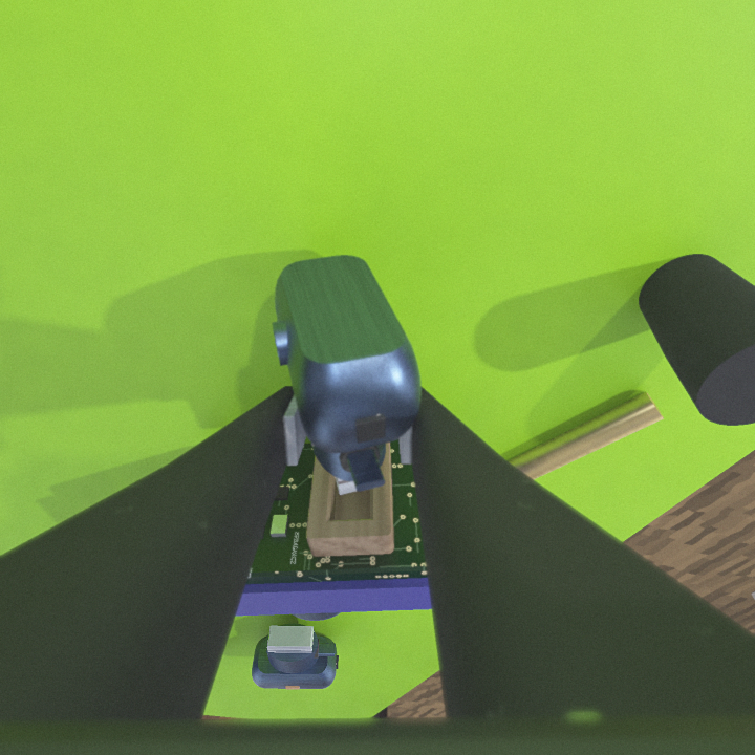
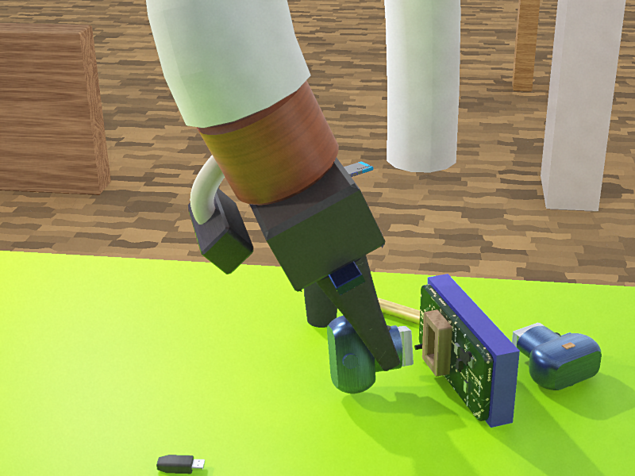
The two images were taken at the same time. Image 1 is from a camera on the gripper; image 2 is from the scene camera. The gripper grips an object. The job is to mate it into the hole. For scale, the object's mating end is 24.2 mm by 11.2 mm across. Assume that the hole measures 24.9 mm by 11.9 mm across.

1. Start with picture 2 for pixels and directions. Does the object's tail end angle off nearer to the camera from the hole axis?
no
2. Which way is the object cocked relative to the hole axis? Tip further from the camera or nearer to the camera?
nearer
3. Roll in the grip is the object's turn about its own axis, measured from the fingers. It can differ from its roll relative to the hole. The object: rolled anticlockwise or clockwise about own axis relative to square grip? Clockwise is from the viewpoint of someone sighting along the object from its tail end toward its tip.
anticlockwise
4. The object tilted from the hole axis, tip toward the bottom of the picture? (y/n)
yes
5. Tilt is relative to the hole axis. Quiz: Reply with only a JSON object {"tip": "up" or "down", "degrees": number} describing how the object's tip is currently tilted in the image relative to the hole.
{"tip": "down", "degrees": 2}
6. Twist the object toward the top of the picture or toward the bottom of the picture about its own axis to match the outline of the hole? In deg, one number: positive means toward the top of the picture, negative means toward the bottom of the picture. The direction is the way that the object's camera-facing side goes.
-16
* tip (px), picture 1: [349, 458]
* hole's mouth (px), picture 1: [351, 482]
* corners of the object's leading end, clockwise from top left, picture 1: [323, 433], [357, 426], [378, 485], [340, 494]
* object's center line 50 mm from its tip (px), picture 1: [339, 315]
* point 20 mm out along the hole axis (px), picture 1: [343, 440]
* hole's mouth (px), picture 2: [430, 344]
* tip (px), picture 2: [409, 345]
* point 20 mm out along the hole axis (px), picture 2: [402, 349]
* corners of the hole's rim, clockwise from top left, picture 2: [427, 324], [434, 333], [432, 364], [425, 355]
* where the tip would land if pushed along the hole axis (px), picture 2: [429, 341]
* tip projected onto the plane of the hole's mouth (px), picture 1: [354, 487]
